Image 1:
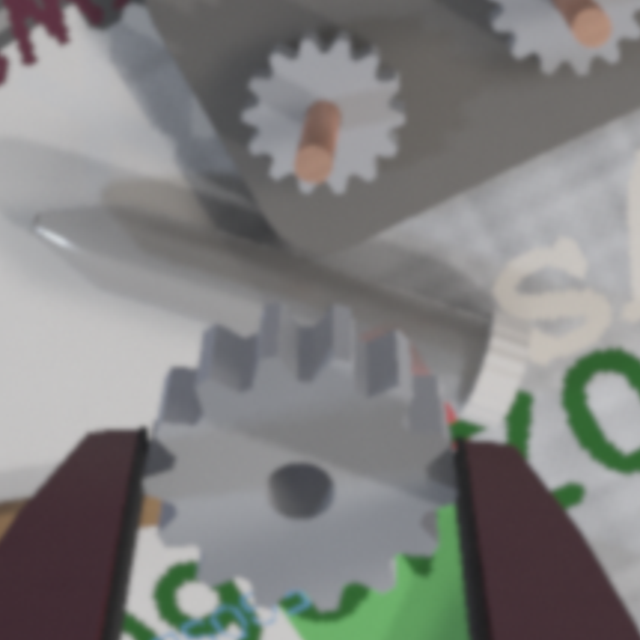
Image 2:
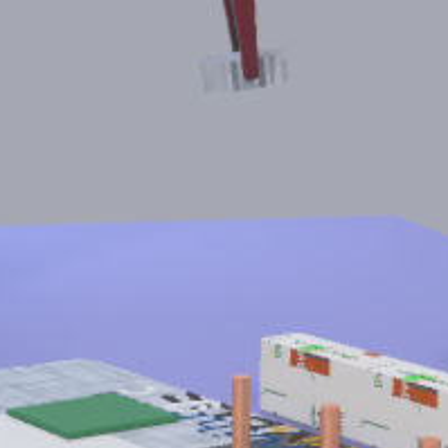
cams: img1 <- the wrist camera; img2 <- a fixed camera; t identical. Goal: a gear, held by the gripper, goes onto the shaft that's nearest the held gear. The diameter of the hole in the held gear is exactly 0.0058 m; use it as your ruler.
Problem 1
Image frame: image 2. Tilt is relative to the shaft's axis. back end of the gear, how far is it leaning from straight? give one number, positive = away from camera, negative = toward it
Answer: -3.2°
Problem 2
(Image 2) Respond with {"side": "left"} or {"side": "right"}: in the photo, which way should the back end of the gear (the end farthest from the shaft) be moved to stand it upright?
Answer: {"side": "right"}
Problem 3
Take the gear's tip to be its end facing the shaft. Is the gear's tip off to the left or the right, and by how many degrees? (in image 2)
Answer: The right, 8.0°
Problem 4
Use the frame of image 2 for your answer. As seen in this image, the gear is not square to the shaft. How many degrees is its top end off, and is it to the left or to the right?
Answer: 8.0 degrees, to the left
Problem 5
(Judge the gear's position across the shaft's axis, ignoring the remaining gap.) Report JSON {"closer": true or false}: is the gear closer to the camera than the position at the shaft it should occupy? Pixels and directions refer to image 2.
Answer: {"closer": true}
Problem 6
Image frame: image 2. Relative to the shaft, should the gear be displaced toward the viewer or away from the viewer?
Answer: Away from the viewer
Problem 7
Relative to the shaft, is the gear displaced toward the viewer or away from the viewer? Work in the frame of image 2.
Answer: Toward the viewer
